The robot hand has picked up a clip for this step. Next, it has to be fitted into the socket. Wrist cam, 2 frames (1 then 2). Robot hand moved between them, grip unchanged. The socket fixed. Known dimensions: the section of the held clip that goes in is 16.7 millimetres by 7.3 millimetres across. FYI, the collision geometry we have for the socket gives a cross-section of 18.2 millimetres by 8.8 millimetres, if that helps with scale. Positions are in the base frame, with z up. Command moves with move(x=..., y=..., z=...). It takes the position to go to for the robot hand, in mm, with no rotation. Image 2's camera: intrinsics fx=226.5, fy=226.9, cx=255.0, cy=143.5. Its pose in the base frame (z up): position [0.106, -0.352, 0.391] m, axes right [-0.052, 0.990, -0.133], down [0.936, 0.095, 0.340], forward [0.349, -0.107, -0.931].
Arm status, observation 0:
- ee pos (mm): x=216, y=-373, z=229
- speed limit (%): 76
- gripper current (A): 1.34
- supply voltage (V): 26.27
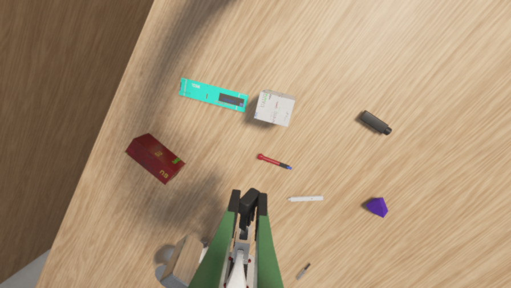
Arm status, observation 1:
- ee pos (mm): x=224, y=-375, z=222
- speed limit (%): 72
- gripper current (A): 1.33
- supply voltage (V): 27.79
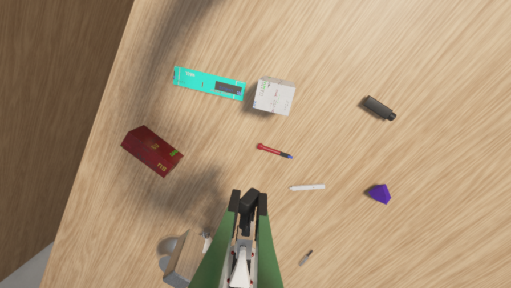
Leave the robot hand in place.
move(x=224, y=-375, z=222)
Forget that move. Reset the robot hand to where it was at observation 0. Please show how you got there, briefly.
Now at x=224, y=-375, z=222
Move by x=-8, y=2, z=7
x: 224 - 8 = 216
y: -375 + 2 = -373
z: 222 + 7 = 229
=> move(x=216, y=-373, z=229)
